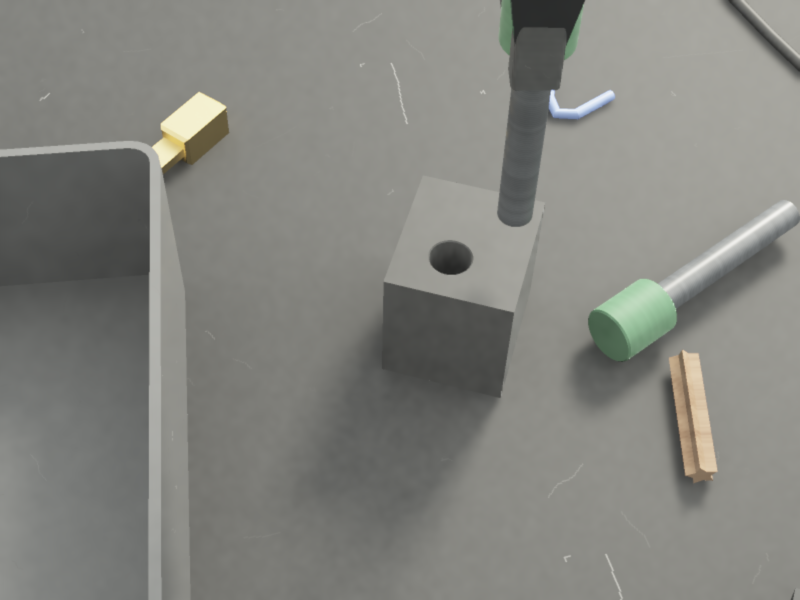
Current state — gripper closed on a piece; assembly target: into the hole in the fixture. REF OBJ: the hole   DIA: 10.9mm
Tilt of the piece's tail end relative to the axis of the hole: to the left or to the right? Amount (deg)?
1° left

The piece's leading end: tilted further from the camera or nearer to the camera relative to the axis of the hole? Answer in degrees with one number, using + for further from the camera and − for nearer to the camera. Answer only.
1

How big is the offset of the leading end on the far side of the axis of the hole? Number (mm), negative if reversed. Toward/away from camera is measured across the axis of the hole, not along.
3.3

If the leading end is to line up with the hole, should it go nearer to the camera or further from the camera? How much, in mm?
3.3 mm nearer

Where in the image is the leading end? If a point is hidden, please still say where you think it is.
x=514, y=215

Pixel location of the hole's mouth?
x=450, y=257

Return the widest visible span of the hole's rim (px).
43

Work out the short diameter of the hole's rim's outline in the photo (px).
33

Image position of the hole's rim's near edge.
x=448, y=274

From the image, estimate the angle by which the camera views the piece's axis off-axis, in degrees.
41

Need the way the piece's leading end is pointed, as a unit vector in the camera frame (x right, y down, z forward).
[-0.01, 0.59, 0.81]

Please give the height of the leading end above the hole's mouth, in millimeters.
14.9

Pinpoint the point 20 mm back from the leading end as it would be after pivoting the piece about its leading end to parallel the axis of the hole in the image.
x=522, y=158

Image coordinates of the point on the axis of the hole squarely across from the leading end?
x=453, y=218

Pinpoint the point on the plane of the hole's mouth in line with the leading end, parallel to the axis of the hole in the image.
x=509, y=254
